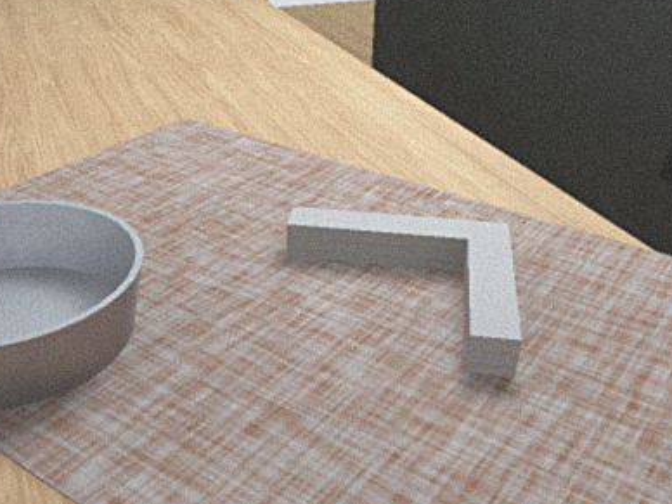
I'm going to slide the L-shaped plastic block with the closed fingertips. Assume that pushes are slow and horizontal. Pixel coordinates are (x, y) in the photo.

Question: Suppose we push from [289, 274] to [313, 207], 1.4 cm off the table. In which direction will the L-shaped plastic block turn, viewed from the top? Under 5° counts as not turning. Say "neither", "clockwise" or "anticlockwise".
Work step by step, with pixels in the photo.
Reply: In the photo, it goes mostly up.
The center of mass is at [433, 264]. Projected to the push's height, it's at [434, 259].
The push's line passes left of the center of mass.
Pushing up, left of the center of mass, turns it clockwise.
Answer: clockwise
